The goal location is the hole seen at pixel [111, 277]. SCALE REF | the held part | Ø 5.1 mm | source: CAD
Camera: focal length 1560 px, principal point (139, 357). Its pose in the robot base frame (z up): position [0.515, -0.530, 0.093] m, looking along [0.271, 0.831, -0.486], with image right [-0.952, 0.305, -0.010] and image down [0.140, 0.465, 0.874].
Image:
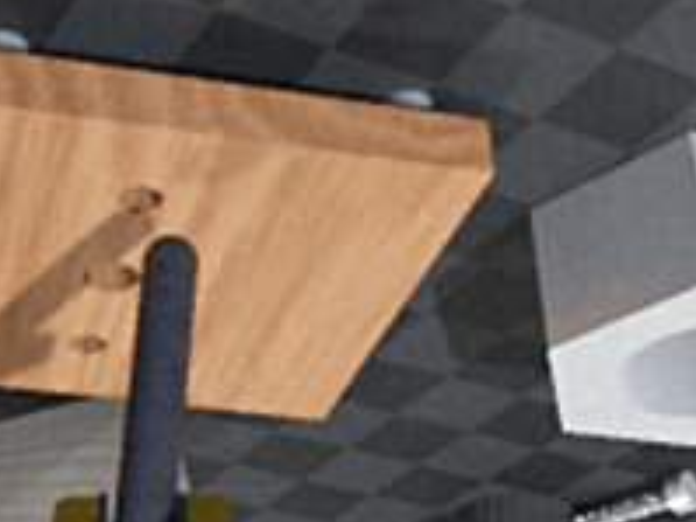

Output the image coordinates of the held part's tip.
(173, 239)
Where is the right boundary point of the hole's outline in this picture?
(139, 278)
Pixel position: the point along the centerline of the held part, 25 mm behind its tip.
(146, 500)
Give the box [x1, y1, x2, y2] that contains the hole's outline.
[83, 262, 139, 292]
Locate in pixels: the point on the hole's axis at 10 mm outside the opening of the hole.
(109, 365)
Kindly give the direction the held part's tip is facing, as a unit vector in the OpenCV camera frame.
[0.10, -0.89, 0.45]
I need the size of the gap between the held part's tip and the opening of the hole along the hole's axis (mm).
5.8 mm
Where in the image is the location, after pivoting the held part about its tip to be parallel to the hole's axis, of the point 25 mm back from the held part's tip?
(173, 497)
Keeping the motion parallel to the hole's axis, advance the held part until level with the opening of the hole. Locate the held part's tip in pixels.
(173, 185)
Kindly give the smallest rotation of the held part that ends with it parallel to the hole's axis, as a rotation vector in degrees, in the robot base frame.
[0, -5, 0]
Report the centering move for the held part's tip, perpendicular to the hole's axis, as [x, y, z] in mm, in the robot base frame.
[10.4, 13.4, 0.0]
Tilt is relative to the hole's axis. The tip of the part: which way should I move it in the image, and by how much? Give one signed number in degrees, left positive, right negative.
5°
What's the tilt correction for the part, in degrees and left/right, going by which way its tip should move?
5° left
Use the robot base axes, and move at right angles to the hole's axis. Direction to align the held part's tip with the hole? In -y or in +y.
+y
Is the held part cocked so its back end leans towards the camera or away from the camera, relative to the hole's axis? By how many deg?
away, 2°
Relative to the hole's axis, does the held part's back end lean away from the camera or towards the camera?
away
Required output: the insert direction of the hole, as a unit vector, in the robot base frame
[0.00, 0.00, -1.00]
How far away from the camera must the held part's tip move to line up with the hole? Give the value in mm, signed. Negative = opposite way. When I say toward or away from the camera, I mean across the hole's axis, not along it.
16.0
